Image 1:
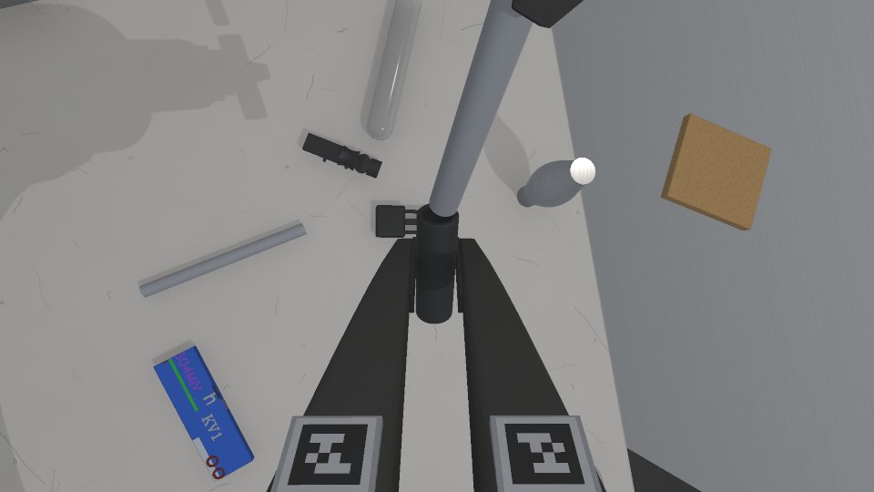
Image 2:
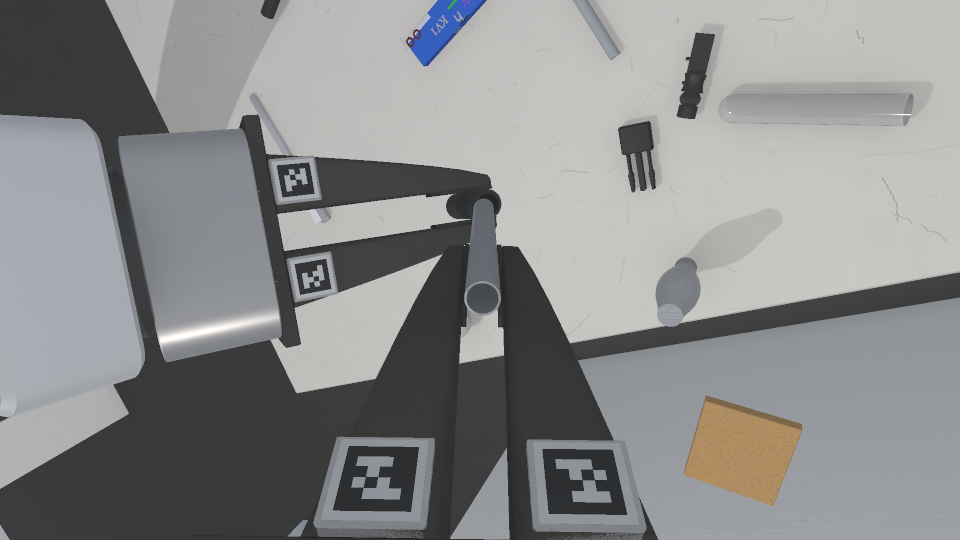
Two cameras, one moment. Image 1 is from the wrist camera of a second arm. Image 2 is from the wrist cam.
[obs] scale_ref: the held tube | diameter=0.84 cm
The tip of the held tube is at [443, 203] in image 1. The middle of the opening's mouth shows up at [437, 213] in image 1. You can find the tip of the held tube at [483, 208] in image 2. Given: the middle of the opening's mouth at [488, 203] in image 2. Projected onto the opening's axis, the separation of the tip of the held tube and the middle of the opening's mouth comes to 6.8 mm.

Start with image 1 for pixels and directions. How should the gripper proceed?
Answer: Tilt the held tube's back end 10° to the left and 23° away from the viewer, pivoting on its leading end. Shift the held tube 2 mm to the left and 5 mm away from the viewer. Then guide it straight in.
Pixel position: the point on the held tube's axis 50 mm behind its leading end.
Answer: [493, 64]
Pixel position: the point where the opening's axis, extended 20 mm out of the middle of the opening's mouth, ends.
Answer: [440, 152]
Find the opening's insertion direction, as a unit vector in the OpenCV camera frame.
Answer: [-0.03, 0.79, 0.61]
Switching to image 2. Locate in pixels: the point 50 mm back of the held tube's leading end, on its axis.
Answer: [483, 236]
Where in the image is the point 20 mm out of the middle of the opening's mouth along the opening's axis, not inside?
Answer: [506, 202]
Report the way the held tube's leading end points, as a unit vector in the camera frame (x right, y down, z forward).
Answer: [0.01, -0.29, 0.96]
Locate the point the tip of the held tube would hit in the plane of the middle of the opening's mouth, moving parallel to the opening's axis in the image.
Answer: [477, 208]
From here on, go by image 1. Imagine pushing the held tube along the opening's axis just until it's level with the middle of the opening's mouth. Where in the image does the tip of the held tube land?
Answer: [442, 223]
